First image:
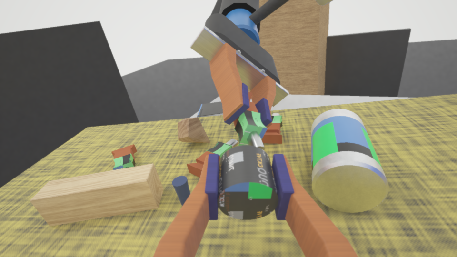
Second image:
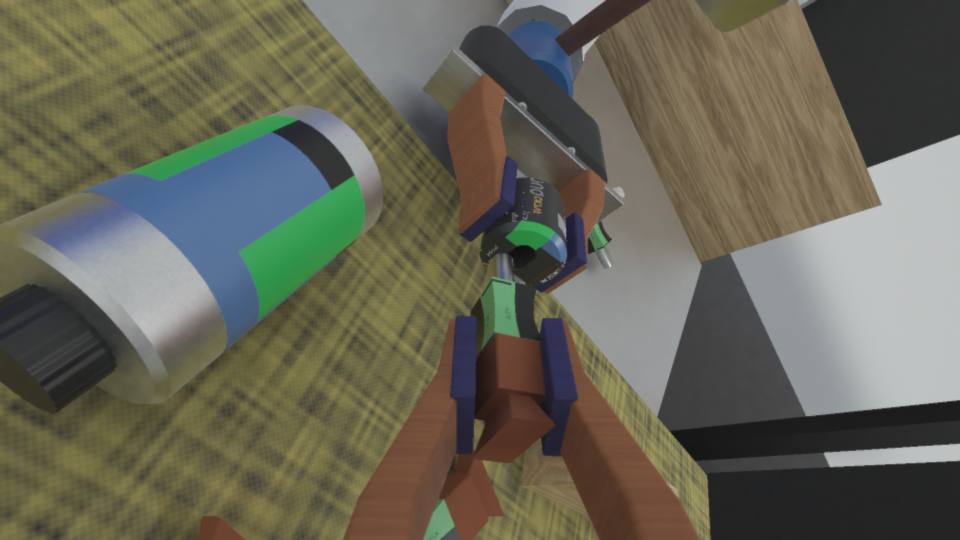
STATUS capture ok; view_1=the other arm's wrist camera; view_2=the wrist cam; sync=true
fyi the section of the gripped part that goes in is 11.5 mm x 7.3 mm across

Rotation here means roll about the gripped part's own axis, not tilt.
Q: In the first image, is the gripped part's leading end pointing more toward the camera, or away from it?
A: Toward
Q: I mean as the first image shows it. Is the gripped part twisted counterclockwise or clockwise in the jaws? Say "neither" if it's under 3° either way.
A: Counterclockwise
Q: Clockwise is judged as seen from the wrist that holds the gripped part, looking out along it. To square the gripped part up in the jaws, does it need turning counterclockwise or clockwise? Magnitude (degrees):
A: Counterclockwise, 19°
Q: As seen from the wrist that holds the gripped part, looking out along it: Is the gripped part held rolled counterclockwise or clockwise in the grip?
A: Clockwise
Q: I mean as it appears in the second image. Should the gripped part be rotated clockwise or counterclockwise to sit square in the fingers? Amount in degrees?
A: Counterclockwise, 19°
